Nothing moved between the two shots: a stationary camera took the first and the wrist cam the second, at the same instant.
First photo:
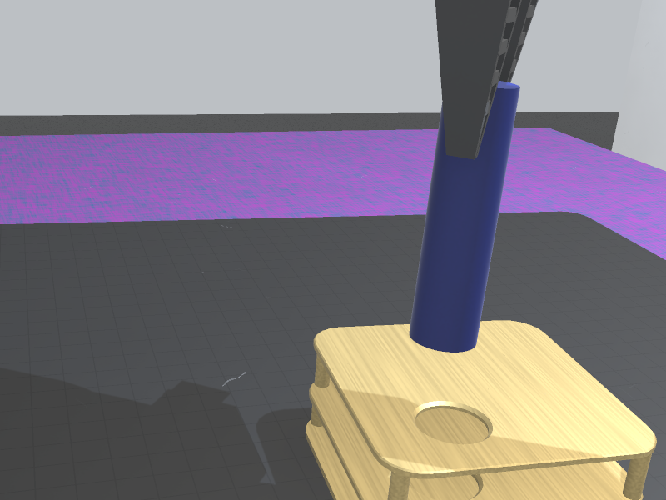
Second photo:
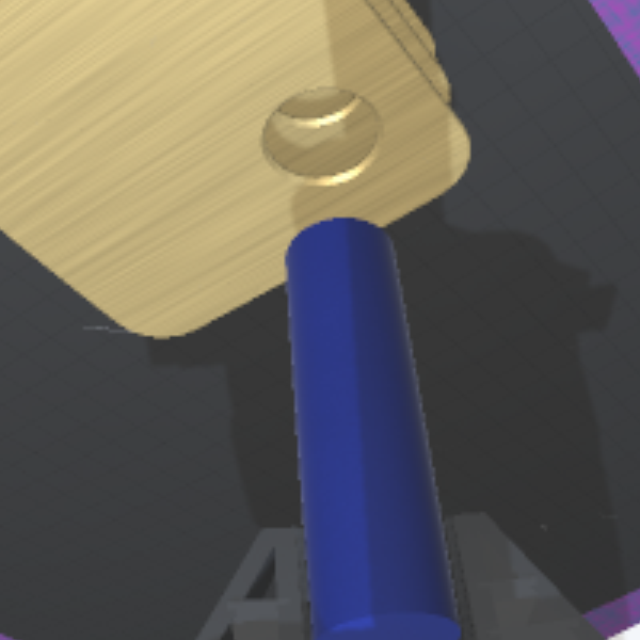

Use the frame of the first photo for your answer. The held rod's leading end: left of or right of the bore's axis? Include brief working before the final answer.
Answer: Leading end at [442, 337], bore at [452, 421]
Gap along the axis ≈ 24.2 mm
Pushed straight in, it lands at [431, 416]
Its miss has a component of 21.8 px left
Scale that way ≈ 3.69 px/mm
Offset = 21.8 / 3.69 = 5.9 mm
Answer: Left
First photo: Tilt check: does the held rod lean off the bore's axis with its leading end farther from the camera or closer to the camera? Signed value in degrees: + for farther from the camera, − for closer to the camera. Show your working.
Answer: If it were straight, the held rod would be seen about 65° from end-on
It's seen about 67° from end-on
Its tail end leans 67 - 65 = 2° farther from the camera, so its leading end points closer to the camera
Answer: -2
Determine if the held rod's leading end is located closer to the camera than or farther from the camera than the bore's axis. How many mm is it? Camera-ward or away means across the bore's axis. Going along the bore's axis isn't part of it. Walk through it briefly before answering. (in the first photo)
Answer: The first photo: leading end at [442, 337], bore at [452, 421]
The second photo: leading end at [339, 257], bore at [322, 138]
Let g be the gap along the axis, d the offset away from the first photo's camera, and s the offset to the right in the first photo
s ≈ -5.9 mm
In the first photo it looks 21.1 mm out along the axis: 0.86 g + 0.5 d + 0.01 s = 21.1
In the second photo it looks -0.7 mm across the axis (right is positive): -1.0 d + 0.02 s = -0.7
Solving: g = 24.3 mm, d = 0.6 mm
Answer: 0.6 mm farther
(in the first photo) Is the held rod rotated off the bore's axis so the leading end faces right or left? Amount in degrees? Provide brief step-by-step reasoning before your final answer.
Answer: Leading end at [442, 337]
30 mm back along its center line: [459, 230]
If it were straight, that would be at [458, 231]
The difference has a component of 1.1 px right
At about 3.97 px/mm, that's 1.1 / 3.97 = 0.3 mm
Its tail end leans asin(0.3 / 30) = 1° that way, so its leading end points left
Answer: 1° left
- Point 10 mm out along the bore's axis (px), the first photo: [457, 389]
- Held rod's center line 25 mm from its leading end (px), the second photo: [354, 376]
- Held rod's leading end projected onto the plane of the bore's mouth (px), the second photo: [323, 164]
